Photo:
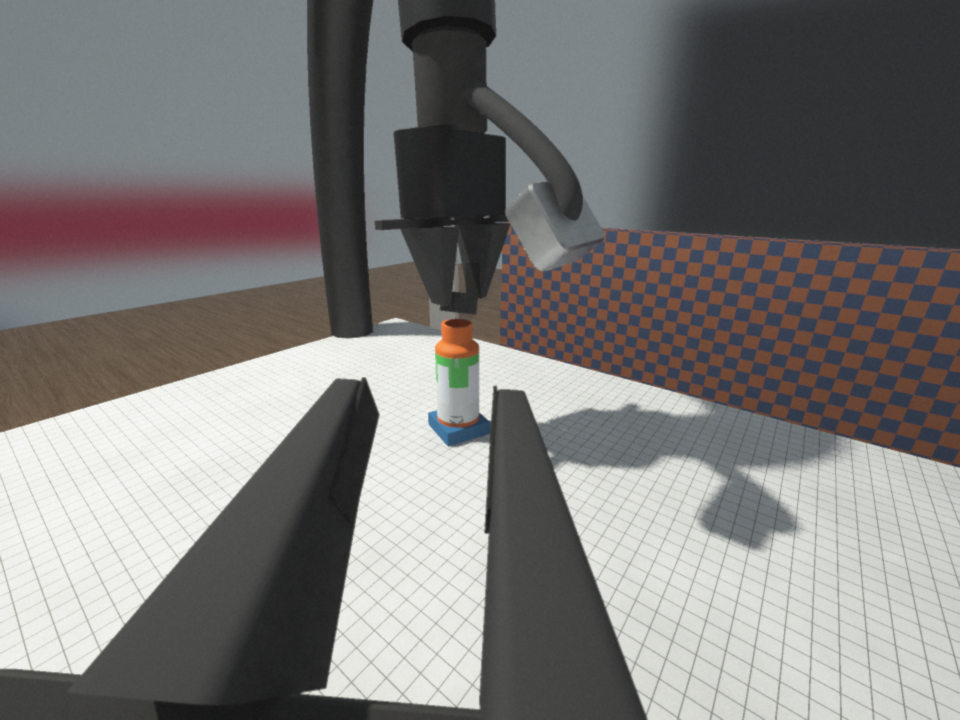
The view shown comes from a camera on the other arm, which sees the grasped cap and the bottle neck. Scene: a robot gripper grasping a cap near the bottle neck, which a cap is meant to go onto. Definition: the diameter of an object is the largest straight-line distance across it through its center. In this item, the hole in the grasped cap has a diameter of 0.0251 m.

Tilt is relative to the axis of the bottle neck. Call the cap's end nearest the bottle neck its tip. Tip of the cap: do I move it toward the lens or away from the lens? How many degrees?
Away from the lens, 15°
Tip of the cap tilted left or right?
Left
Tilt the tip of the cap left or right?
Right
